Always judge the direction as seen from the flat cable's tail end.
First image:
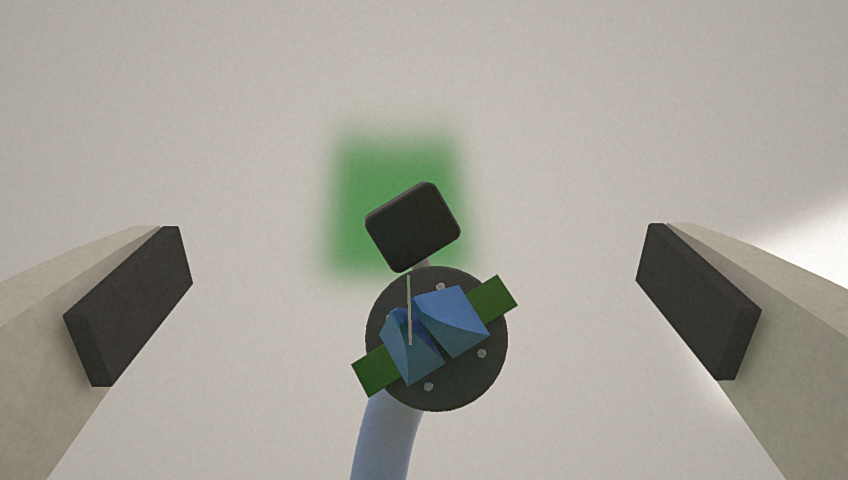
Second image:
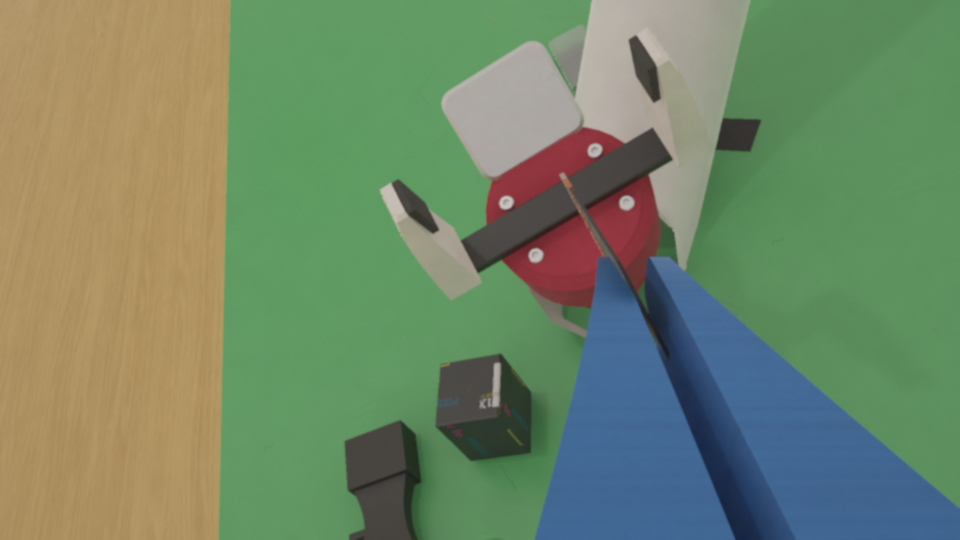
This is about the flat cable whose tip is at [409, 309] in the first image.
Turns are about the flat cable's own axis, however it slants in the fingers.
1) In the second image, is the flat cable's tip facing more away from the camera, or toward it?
away
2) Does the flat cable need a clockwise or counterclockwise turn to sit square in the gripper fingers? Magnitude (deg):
clockwise, 29.3°
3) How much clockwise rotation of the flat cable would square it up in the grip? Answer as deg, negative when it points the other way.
29.3
